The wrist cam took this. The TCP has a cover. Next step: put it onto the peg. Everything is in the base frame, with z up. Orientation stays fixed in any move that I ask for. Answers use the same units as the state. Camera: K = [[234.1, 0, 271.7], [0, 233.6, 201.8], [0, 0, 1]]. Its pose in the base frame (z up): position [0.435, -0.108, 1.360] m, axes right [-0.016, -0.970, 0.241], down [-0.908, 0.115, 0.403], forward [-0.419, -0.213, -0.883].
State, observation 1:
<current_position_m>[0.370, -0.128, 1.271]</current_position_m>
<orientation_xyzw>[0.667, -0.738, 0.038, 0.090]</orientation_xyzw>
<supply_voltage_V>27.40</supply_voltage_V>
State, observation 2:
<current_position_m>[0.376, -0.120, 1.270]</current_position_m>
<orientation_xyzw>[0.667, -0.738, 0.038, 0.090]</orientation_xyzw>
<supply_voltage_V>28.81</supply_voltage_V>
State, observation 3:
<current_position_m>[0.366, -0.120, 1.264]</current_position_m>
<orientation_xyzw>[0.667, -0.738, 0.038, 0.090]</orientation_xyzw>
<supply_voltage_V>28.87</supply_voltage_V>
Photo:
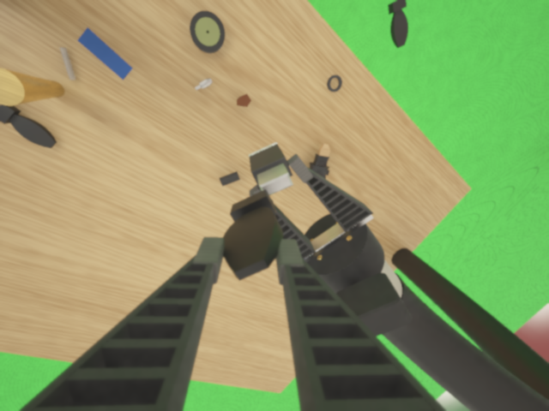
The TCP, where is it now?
[0.366, -0.120, 1.264]
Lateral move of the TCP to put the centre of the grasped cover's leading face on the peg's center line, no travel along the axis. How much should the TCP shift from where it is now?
[0.013, -0.017, 0.003]
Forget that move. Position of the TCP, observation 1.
[0.370, -0.128, 1.271]
